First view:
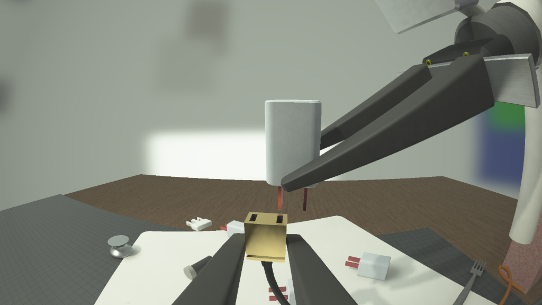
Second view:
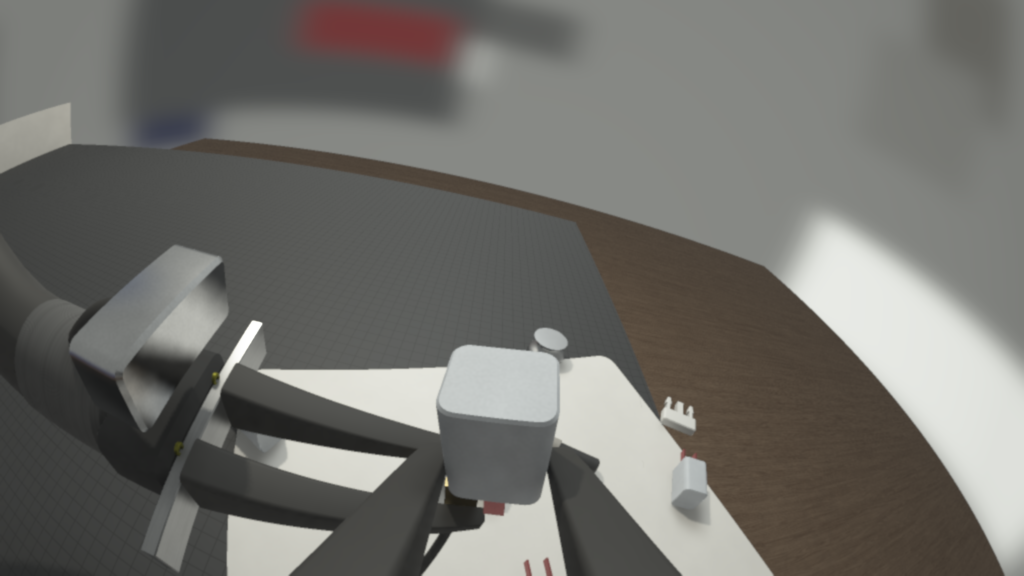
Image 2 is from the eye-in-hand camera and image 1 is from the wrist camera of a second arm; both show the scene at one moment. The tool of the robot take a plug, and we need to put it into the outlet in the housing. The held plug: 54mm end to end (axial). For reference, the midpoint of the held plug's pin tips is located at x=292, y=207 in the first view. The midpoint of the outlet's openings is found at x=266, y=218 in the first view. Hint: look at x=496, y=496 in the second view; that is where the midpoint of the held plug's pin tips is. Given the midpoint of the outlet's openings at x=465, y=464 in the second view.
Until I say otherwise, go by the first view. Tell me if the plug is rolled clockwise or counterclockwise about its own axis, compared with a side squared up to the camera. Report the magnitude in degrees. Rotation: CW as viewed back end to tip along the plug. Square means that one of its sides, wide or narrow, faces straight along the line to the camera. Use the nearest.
Clockwise, 5°
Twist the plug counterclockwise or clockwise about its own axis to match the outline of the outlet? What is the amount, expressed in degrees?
Counterclockwise, 5°
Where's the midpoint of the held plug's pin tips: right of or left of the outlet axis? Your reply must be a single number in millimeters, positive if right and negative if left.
13
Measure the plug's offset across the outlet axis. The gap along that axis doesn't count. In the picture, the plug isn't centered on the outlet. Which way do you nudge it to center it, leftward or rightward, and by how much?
Leftward, 13 mm
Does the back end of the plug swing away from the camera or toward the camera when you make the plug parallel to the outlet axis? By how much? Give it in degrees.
Away, 6°
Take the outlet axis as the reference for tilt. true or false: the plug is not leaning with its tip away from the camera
false
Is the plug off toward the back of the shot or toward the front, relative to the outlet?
Toward the back
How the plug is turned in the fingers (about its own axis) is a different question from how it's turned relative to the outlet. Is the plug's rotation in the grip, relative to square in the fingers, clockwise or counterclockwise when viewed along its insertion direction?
Clockwise
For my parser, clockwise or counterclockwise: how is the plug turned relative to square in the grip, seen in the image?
clockwise
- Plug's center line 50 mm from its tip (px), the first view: x=294, y=109
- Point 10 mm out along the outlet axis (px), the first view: x=266, y=199
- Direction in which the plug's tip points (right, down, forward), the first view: [0.01, 0.96, 0.27]
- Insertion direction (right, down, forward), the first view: [0.00, 0.99, 0.16]
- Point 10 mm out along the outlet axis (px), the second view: x=467, y=448
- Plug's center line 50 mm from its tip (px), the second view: x=500, y=393
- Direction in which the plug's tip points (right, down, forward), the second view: [-0.05, 0.86, 0.50]
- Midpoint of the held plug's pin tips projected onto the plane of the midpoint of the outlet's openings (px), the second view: x=496, y=498
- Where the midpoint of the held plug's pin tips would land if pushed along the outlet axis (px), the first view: x=292, y=209
